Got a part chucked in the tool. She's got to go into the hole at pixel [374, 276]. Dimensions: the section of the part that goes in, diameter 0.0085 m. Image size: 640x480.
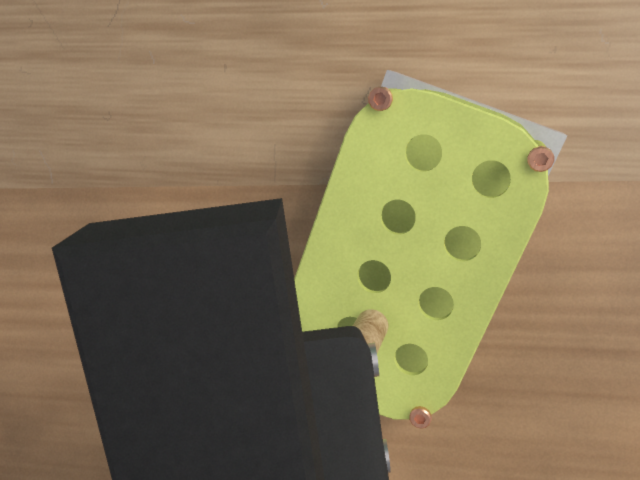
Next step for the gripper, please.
Tilt the part's tail end 4° up in the image, pivoting on its tip. Shift the part 13 mm up in the image. Then push it straight in.
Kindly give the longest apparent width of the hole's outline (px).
35 px
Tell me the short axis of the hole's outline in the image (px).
32 px
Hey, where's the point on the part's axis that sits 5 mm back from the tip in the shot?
(368, 332)
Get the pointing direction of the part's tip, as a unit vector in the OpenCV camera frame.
[0.30, -0.29, 0.91]
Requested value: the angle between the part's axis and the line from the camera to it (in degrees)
28°
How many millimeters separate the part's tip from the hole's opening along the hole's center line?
1 mm
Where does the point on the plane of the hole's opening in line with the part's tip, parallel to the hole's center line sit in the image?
(373, 322)
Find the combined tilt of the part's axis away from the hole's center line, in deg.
4°
